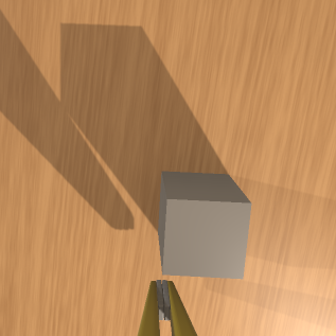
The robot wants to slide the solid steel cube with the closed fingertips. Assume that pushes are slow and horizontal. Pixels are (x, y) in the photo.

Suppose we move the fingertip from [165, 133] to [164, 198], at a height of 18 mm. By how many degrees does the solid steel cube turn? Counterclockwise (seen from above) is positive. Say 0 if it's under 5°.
15
